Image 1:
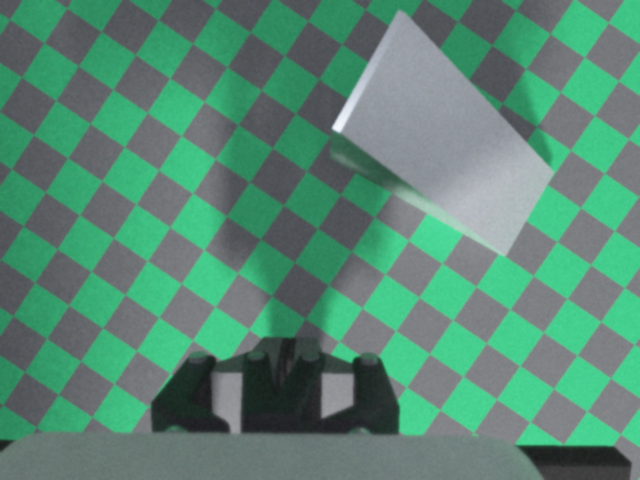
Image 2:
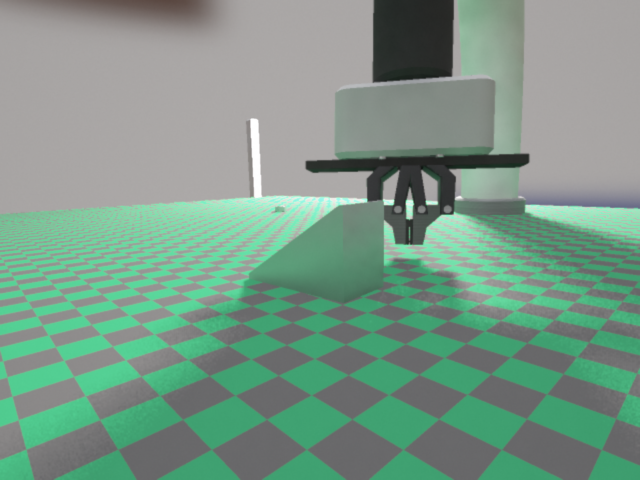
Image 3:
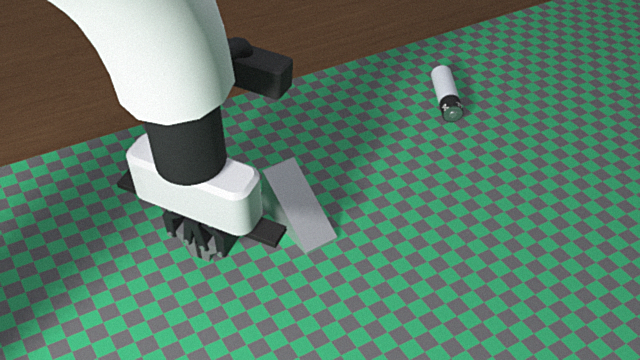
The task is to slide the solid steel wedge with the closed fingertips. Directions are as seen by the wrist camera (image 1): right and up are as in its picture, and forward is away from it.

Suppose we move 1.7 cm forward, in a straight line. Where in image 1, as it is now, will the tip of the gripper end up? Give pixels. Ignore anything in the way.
(293, 356)

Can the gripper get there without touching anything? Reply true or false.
false
